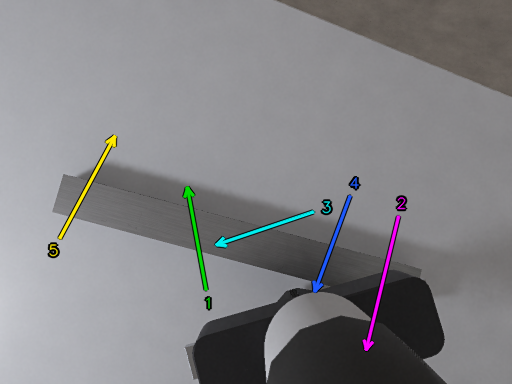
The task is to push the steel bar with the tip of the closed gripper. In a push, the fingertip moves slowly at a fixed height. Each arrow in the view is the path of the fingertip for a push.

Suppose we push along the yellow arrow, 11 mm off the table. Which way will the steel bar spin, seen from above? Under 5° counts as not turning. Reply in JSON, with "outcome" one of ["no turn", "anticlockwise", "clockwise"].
{"outcome": "clockwise"}
